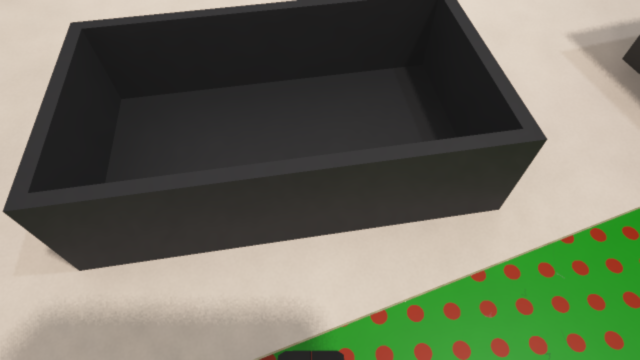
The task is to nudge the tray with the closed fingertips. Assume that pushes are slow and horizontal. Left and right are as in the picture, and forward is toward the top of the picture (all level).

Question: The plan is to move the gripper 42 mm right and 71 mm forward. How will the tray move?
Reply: It slides, and turns counterclockwise by about 25° (seen from above).

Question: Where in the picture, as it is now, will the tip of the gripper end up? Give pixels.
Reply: (444, 119)

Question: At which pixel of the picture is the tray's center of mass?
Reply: (282, 124)

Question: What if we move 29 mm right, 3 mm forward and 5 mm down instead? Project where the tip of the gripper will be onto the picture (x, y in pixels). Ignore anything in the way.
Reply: (436, 349)

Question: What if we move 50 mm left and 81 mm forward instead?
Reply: (167, 99)

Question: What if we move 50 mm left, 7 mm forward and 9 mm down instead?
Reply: (112, 332)
